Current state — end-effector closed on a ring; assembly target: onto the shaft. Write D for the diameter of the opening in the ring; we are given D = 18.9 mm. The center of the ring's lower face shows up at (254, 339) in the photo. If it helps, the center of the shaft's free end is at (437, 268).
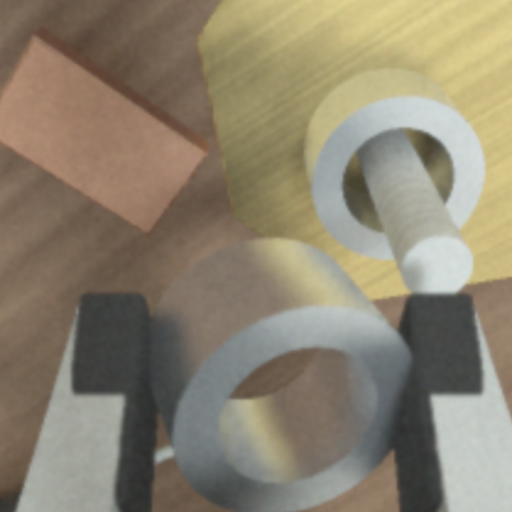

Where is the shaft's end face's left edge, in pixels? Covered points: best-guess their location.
(401, 277)
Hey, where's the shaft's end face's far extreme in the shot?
(442, 298)
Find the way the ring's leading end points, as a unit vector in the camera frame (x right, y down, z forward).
[-0.30, -0.52, 0.80]
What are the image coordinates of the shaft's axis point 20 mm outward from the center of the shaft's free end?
(474, 350)
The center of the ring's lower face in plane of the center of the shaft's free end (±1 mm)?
No
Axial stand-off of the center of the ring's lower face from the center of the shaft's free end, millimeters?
9.6 mm
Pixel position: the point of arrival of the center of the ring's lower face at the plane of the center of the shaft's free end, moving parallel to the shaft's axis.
(252, 302)
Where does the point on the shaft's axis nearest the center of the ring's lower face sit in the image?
(453, 304)
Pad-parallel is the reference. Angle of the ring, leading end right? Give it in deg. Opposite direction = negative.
-17
